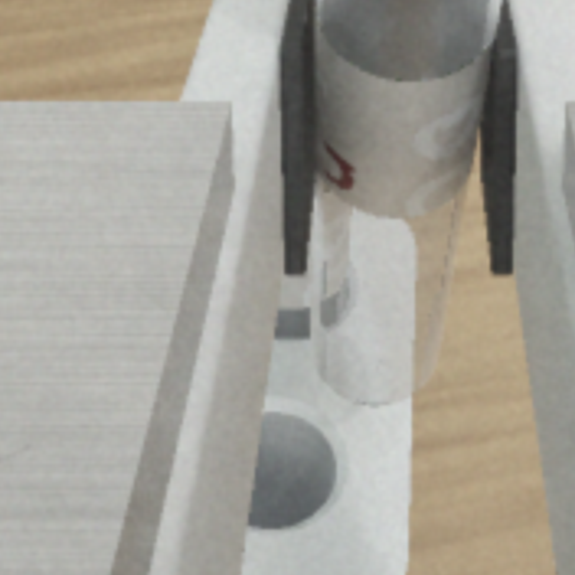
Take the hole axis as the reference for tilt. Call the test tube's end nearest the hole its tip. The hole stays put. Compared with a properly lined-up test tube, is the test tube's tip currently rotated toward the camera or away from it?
The tip is rotated 10° away from the camera.

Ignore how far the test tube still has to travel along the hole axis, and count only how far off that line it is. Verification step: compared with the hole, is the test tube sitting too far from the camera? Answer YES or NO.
YES

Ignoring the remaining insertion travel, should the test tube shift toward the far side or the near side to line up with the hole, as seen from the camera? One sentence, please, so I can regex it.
It should shift toward the near side.

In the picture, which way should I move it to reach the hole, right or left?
left
